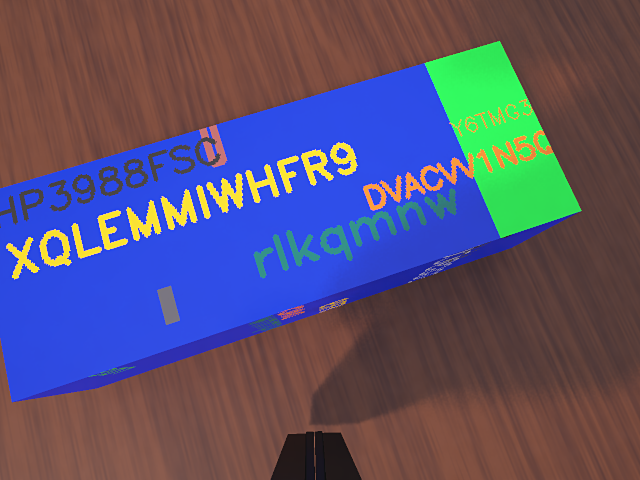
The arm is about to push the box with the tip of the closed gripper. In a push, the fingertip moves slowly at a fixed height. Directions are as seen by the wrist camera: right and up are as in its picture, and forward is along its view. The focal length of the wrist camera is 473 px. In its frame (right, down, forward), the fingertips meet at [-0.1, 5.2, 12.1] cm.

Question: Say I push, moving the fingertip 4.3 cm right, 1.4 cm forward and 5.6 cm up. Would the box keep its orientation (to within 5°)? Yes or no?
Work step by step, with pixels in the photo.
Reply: The push goes from [314, 443] to [465, 223].
In the photo, it goes mostly up.
The center of mass is at [285, 226]. Projected to the push's height, it's at [286, 234].
The push's line passes right of the center of mass.
Pushing up, right of the center of mass, turns it counterclockwise.
Answer: No
